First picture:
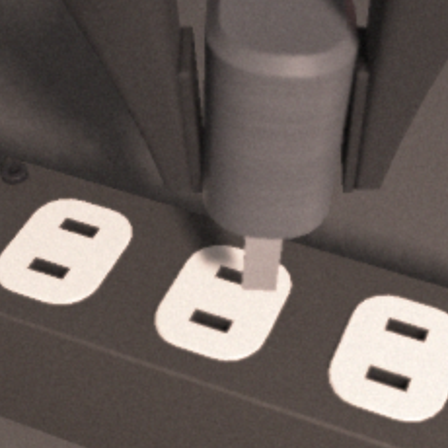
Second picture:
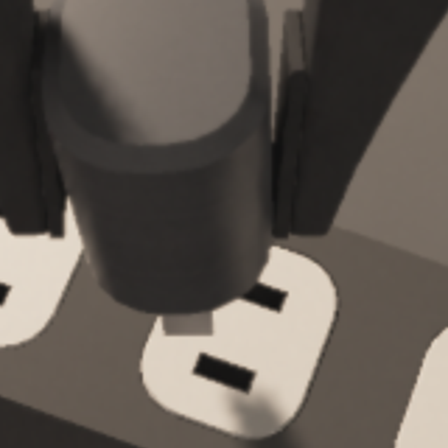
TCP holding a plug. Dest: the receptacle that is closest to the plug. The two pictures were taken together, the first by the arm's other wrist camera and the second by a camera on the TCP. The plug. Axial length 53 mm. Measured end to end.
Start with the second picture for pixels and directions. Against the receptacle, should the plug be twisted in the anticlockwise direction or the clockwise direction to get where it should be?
clockwise
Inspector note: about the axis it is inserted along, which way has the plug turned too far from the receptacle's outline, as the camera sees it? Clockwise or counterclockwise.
counterclockwise
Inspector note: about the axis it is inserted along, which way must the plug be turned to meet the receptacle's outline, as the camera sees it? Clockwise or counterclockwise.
clockwise
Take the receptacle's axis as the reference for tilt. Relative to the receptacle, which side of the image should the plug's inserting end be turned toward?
Left
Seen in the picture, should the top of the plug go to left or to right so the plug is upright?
right
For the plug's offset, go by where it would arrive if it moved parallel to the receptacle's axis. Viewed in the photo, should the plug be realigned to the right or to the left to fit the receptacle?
Right
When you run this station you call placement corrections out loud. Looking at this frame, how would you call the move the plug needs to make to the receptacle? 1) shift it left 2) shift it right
2
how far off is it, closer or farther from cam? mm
farther, 1.2 mm
